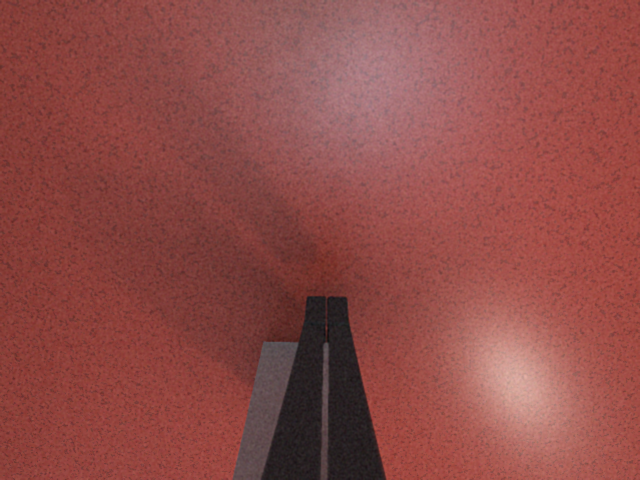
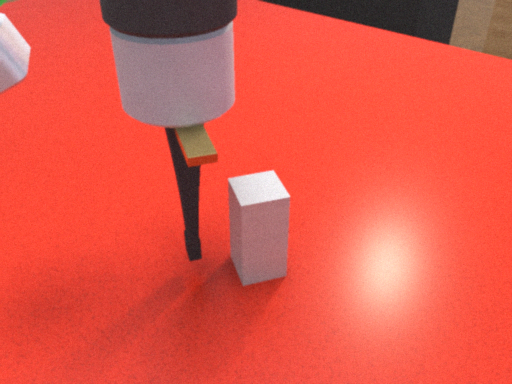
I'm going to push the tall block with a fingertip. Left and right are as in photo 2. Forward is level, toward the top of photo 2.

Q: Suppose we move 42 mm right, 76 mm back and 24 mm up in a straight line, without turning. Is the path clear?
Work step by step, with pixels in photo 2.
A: Path of the gripper's tip: (193, 253) to (250, 312)
Height above the table: 15 mm to 39 mm
Nothing is in the way.
Answer: Yes
